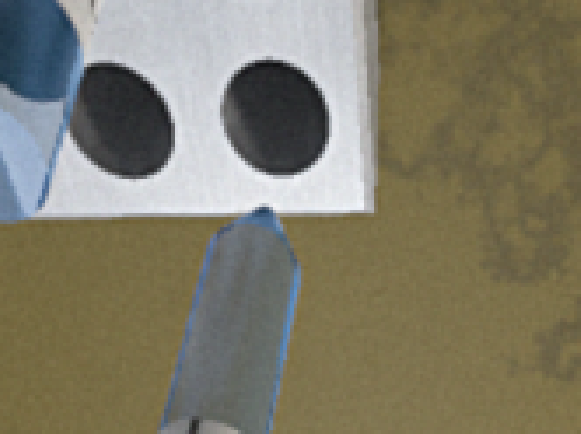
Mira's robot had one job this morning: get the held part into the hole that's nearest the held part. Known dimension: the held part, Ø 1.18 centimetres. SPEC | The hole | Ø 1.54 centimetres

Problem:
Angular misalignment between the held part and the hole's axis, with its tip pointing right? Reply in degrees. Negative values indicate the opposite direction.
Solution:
+4
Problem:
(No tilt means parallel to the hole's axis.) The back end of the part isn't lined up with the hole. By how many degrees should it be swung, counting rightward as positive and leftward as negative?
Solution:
+4°
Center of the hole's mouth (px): [276, 120]
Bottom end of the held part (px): [265, 216]
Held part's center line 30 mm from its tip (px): [228, 377]
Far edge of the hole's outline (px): [270, 175]
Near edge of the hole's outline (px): [283, 60]
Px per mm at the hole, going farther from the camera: 7.5
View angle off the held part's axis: 34 degrees
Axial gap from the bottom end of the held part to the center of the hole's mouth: 21.2 mm
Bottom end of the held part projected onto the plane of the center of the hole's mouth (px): [276, 122]
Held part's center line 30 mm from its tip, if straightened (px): [247, 376]
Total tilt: 4 degrees
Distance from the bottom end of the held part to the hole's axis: 0.2 mm
